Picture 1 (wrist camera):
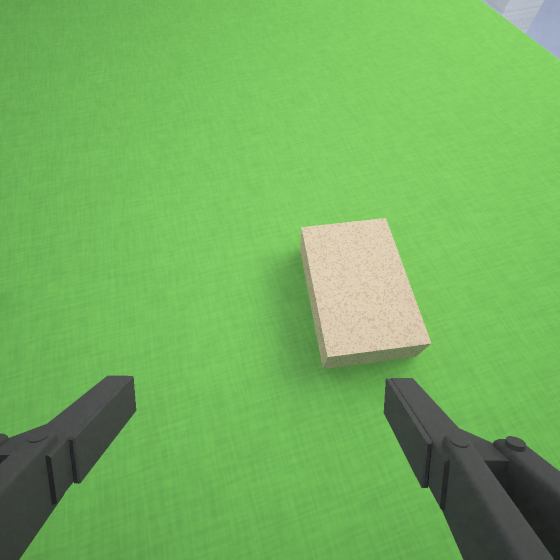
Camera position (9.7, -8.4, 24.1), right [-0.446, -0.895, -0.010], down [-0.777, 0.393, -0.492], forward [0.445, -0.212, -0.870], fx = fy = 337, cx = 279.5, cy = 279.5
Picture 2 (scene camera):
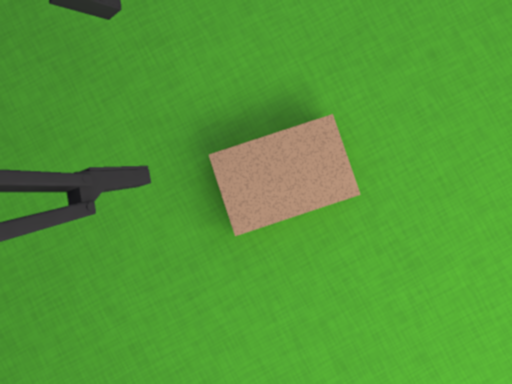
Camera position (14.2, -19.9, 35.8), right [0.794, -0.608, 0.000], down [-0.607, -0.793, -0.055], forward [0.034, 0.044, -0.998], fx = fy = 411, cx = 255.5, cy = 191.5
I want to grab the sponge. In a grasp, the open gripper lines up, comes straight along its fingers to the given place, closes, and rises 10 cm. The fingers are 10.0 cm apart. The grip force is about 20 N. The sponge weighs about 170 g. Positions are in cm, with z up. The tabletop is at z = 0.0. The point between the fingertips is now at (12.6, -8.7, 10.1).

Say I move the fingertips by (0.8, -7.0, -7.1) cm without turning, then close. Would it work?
No.

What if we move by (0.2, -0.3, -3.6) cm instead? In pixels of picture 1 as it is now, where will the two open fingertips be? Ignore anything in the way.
(167, 402) and (368, 404)

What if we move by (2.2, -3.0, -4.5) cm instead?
(208, 348) and (385, 349)

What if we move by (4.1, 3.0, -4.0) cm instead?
(88, 363) and (273, 365)

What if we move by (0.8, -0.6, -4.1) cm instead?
(172, 389) and (363, 391)
